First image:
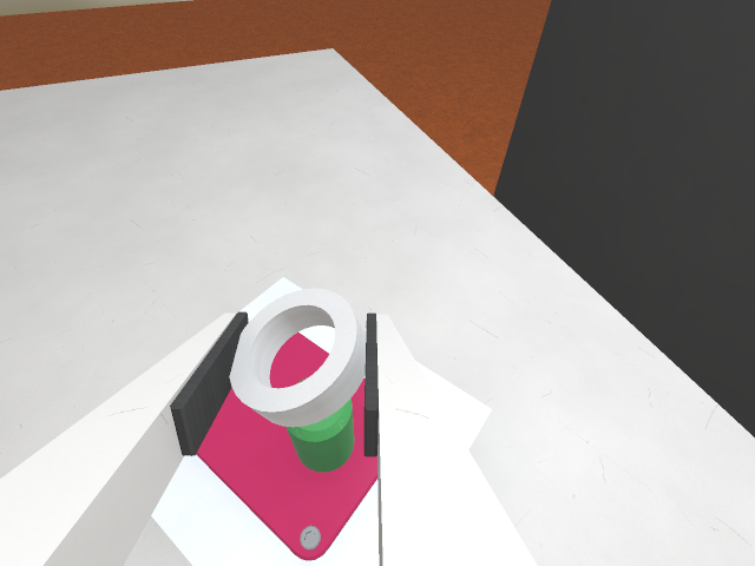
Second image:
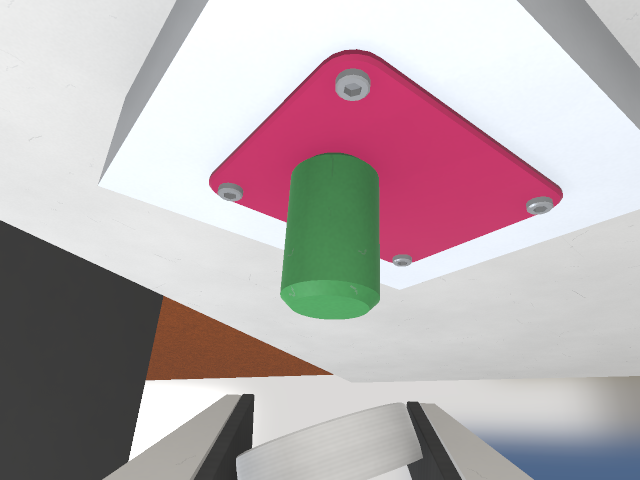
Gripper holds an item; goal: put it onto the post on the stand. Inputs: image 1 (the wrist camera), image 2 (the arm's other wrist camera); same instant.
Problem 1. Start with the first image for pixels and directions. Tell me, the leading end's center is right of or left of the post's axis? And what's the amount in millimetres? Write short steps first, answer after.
Leading end at [309, 362], post at [316, 403]
Gap along the axis ≈ 21.4 mm
Pushed straight on, it lands at [318, 403]
Its miss has a component of 1.7 px right
Scale that way ≈ 3.81 px/mm
Offset = 1.7 / 3.81 = 0.4 mm
Answer: 0.4 mm right
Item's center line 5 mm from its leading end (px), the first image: [299, 351]
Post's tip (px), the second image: [329, 308]
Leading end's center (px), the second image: [321, 431]
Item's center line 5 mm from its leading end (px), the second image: [330, 463]
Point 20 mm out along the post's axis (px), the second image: [324, 422]
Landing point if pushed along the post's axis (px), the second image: [327, 308]
